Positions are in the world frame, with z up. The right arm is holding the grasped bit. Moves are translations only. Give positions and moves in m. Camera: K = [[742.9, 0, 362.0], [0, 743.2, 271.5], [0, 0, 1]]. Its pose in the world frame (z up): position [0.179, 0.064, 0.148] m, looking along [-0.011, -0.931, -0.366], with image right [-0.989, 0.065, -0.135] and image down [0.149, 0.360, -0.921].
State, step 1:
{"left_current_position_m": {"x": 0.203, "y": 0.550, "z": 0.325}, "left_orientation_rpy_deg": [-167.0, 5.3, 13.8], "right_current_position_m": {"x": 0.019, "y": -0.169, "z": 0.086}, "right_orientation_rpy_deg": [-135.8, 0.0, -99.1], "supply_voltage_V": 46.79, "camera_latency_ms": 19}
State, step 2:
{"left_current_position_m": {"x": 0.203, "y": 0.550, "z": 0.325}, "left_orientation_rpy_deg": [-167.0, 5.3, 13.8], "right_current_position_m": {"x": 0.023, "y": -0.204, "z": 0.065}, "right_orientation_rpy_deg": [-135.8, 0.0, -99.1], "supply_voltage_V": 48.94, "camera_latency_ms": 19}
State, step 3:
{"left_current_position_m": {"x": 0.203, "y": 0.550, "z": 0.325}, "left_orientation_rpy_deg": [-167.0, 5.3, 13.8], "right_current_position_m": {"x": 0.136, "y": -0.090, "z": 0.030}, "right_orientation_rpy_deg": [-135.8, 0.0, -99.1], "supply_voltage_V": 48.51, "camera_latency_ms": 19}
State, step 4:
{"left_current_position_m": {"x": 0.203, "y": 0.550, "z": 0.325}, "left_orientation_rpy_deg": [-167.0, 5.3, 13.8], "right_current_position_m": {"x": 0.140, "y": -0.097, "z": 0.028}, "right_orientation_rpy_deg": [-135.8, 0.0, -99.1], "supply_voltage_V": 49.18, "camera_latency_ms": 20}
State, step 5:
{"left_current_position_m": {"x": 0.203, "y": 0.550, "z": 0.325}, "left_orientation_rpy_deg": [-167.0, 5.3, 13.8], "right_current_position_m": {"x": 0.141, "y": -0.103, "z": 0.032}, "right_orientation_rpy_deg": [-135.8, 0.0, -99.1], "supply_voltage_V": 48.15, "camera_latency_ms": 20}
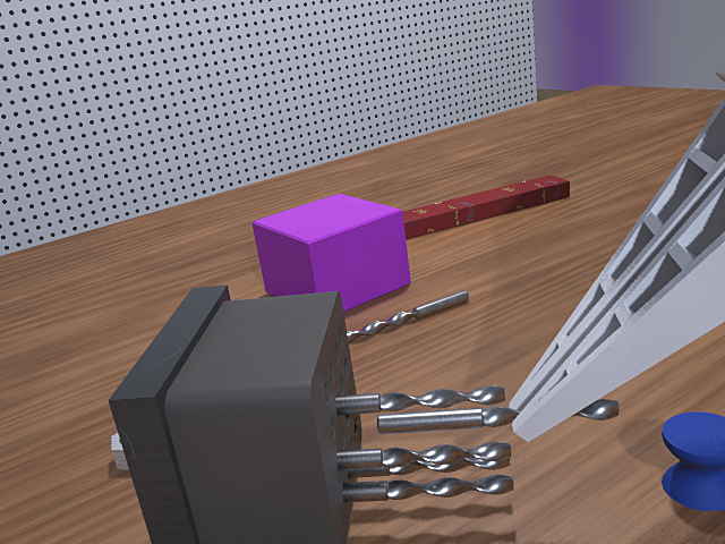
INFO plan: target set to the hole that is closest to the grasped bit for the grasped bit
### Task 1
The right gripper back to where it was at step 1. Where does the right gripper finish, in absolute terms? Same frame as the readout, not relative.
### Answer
{"x": 0.019, "y": -0.169, "z": 0.086}

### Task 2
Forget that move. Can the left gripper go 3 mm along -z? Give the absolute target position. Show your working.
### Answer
Now at {"x": 0.203, "y": 0.550, "z": 0.325}
Move by {"x": 0.000, "y": 0.000, "z": -0.003}
x: 0.203 + 0.000 = 0.203
y: 0.550 + 0.000 = 0.550
z: 0.325 - 0.003 = 0.322
=> {"x": 0.203, "y": 0.550, "z": 0.322}
